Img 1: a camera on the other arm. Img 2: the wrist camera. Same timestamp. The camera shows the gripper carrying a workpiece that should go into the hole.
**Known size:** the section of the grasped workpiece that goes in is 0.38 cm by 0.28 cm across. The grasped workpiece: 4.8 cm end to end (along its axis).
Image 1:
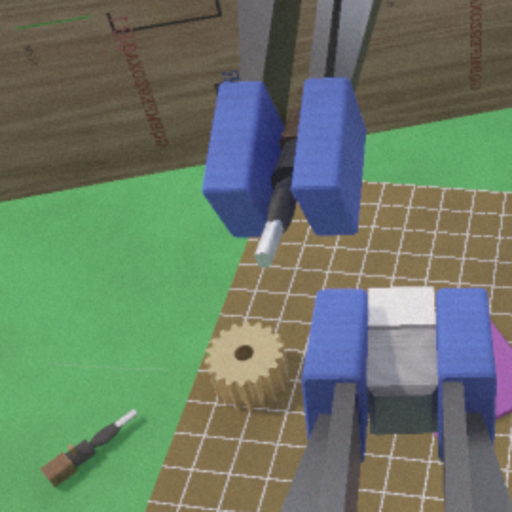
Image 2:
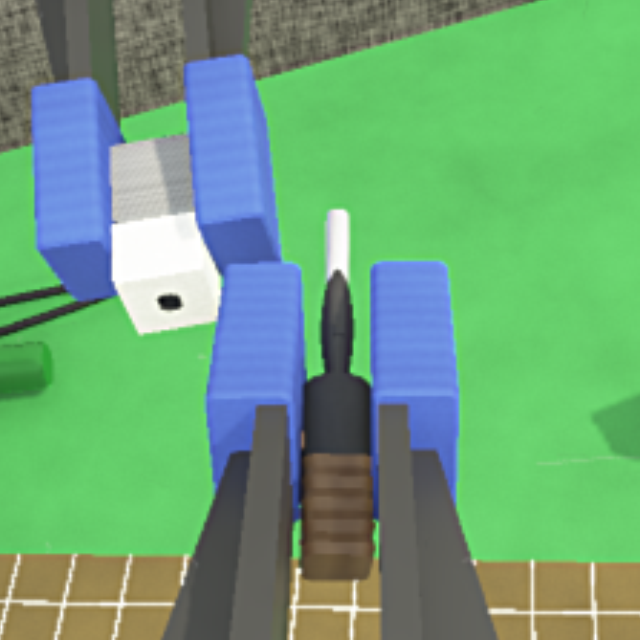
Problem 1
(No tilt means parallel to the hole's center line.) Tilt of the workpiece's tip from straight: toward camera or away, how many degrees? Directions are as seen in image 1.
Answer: Toward, 2°

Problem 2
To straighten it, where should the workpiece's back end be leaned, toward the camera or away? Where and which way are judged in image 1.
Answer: It should be leaned toward the camera.

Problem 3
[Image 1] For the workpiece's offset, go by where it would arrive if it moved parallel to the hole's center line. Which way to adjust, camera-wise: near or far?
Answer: Far.

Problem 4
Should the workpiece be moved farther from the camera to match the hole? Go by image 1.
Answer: Yes

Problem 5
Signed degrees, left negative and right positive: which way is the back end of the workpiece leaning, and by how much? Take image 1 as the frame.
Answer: +7°

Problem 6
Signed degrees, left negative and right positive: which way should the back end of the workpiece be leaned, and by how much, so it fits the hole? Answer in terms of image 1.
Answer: -7°

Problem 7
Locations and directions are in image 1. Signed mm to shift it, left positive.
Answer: -27 mm

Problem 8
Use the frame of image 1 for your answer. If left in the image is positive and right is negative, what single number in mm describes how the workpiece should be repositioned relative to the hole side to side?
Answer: -27 mm
